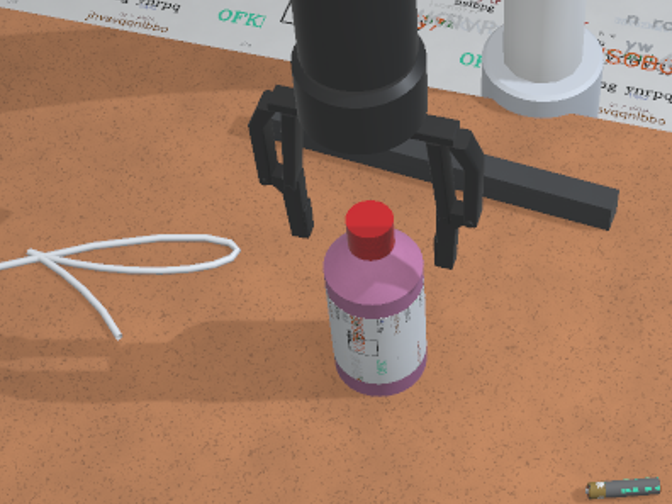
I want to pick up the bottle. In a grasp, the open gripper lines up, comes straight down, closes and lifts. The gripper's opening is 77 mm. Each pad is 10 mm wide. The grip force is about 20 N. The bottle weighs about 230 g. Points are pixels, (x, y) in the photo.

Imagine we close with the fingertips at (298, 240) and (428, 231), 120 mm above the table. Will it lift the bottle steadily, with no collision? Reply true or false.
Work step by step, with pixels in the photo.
Way in: clear.
The fingers overlap it by 22 mm from their tips.
Width at the pads: 28 mm
Once gripped, the pads press on it about 5° from head-on.
Weight: about 230 g
Center of mass: (376, 304), 6 mm horizontally from the middle of where it's gripped
The pads can hold that.
Answer: true
